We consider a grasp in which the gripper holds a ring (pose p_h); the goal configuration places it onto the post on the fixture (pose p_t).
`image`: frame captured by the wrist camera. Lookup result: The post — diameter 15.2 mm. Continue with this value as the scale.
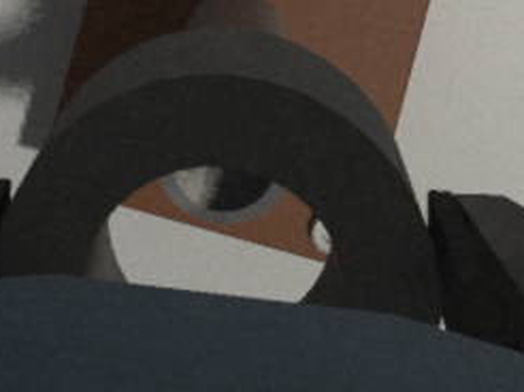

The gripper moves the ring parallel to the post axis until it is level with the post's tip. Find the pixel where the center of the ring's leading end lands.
(224, 182)
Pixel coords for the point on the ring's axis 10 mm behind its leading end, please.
(217, 260)
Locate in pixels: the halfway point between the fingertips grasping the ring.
(217, 224)
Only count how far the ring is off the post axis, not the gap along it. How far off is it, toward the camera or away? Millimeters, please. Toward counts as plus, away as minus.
-3 mm
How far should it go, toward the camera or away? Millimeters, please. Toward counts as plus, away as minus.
+3 mm
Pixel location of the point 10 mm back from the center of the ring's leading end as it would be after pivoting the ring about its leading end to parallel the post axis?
(217, 260)
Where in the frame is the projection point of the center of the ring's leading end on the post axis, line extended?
(221, 191)
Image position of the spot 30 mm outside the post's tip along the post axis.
(212, 279)
